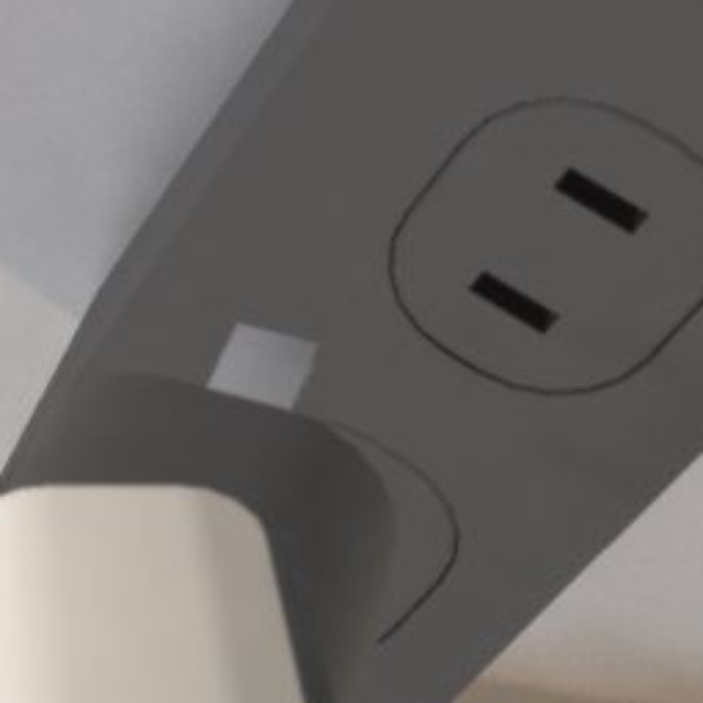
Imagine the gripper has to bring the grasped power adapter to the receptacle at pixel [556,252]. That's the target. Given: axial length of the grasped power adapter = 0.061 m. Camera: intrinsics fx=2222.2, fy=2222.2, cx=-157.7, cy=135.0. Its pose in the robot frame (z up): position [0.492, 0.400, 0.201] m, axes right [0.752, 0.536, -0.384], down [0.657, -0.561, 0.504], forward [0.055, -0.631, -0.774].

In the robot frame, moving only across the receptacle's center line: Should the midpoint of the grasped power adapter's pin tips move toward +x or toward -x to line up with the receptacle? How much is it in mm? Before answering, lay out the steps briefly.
Move to the right ≈ 17.6 mm, along [0.87, 0.49, 0.00]
Move further from the camera ≈ -6.8 mm, along [0.49, -0.87, 0.00]
x: 17.6 × 0.87 + -6.8 × 0.49 = 12.0 mm
Answer: +x, 12.0 mm
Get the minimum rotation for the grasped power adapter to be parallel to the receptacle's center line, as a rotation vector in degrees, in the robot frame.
[0, 1, 0]
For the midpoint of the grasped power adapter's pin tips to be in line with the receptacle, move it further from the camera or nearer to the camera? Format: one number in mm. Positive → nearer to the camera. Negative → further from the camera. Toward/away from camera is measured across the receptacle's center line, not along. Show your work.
Leading end at (269,402), receptacle at (556,252)
Gap along the axis ≈ 21.7 mm
Pushed straight in, it lands at (328,251)
Its miss has a component of 66.9 px further from the camera
Scale that way ≈ 9.78 px/mm
Offset = 66.9 / 9.78 = 6.8 mm
Answer: 6.8
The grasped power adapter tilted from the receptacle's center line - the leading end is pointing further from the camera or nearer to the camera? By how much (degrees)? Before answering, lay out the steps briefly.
If it were straight, the grasped power adapter would be seen about 40° from end-on
It's seen about 40° from end-on
Its tail end leans 40 - 40 = 0°
Answer: 0°
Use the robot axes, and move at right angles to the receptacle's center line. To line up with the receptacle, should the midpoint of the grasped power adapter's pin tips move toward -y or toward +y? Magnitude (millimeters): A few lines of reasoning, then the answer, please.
Move to the right ≈ 17.6 mm, along [0.87, 0.49, 0.00]
Move further from the camera ≈ -6.8 mm, along [0.49, -0.87, 0.00]
y: 17.6 × 0.49 + -6.8 × -0.87 = 14.5 mm
Answer: +y, 14.5 mm
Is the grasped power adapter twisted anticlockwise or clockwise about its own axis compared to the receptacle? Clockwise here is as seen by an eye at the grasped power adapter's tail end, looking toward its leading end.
Anticlockwise
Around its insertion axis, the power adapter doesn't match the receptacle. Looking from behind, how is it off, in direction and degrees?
Counter-clockwise by 23°
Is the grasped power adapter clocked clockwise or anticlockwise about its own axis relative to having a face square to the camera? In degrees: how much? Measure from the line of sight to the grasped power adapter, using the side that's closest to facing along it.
Anticlockwise, 12°
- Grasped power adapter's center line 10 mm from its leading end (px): (234,480)
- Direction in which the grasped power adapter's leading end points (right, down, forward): [0.40, -0.49, 0.77]
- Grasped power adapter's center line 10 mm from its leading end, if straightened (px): (237,482)
